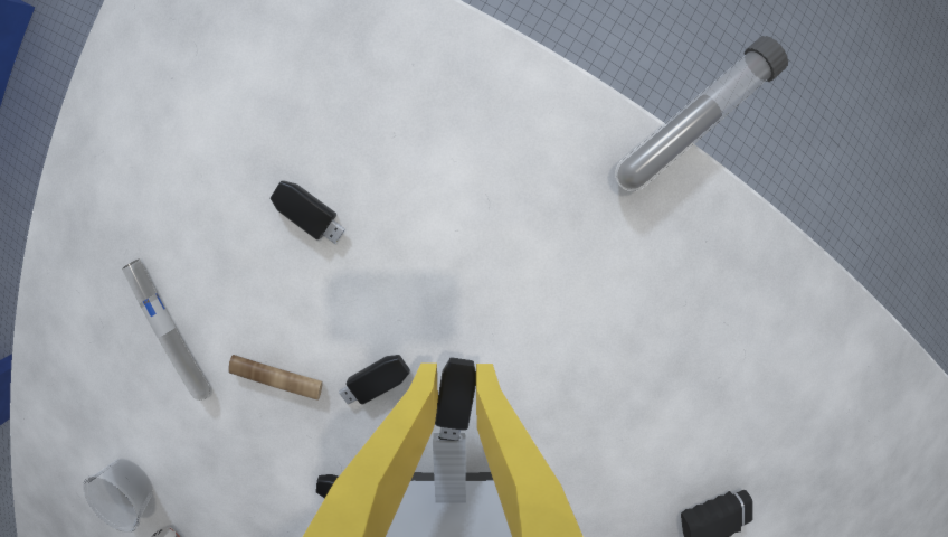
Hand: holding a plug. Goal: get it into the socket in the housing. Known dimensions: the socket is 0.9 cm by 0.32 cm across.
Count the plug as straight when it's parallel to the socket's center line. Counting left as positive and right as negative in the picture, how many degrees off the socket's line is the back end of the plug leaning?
-8.9°

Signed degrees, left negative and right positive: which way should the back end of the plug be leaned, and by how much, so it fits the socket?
-8.9°

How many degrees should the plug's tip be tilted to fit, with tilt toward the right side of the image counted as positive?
8.9°

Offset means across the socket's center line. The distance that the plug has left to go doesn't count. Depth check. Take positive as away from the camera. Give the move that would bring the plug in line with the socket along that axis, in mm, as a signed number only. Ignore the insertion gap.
+1.4

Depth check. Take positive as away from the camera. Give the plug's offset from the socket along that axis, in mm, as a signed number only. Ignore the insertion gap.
-1.4
